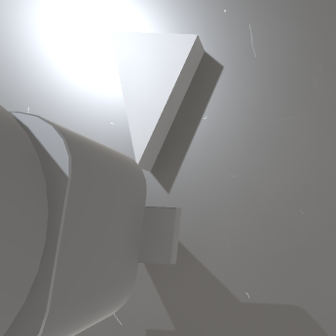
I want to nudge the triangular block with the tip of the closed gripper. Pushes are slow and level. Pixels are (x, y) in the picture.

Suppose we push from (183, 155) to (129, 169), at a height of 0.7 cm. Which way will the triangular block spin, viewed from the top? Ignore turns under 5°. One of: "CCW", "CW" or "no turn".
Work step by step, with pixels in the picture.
In the picture, it goes mostly left.
The center of mass is at (154, 82).
The push's line passes below the center of mass.
Pushing left, below the center of mass, turns it clockwise.
Answer: CW
